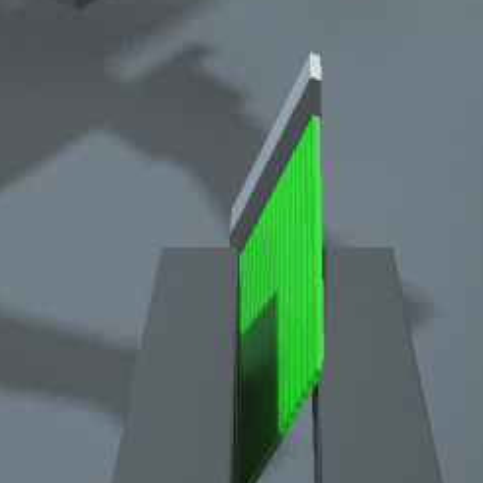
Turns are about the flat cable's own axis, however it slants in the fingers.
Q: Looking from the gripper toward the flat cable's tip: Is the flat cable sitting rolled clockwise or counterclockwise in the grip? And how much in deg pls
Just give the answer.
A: 21° clockwise

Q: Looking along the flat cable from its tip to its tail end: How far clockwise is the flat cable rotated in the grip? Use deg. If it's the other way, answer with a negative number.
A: -21

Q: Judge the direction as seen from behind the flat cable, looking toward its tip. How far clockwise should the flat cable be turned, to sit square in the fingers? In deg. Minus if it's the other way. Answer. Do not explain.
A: -21

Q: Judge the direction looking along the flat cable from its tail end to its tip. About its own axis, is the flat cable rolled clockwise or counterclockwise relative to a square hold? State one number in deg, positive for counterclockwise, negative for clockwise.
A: -21
